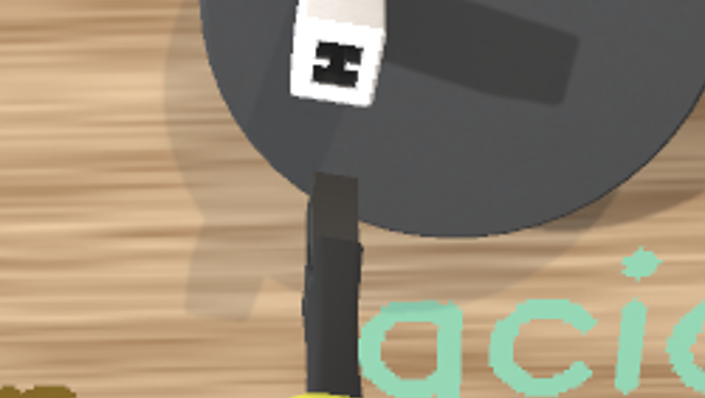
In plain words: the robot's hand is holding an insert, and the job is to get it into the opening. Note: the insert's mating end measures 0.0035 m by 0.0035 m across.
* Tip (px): (331, 192)
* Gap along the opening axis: 16 mm
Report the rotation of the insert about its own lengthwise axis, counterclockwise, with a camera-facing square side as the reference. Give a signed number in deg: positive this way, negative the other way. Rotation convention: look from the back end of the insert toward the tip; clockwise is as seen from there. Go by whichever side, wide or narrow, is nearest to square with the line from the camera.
-10
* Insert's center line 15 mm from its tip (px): (331, 295)
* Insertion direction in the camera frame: [0.02, -0.60, 0.80]
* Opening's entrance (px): (337, 65)
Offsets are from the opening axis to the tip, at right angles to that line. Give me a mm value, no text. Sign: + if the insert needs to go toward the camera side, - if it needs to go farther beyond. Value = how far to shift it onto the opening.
4
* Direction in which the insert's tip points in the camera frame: [0.00, -0.60, 0.80]
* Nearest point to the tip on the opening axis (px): (334, 150)
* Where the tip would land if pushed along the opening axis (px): (334, 104)
